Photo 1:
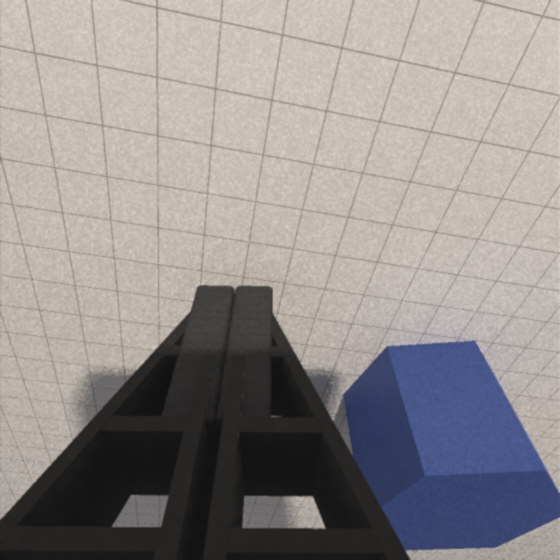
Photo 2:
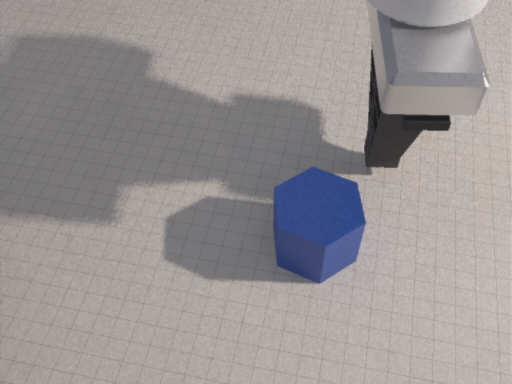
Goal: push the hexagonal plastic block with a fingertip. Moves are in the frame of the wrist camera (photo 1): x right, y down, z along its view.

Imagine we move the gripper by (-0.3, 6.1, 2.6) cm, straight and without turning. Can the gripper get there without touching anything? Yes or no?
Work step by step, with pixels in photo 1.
Path of the gripper's tip: (237, 315) to (237, 499)
Height above the table: 1.0 cm to 2.7 cm
Nothing is in the way.
Answer: Yes

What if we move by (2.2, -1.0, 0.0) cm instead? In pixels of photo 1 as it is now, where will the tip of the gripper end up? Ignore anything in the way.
(323, 275)
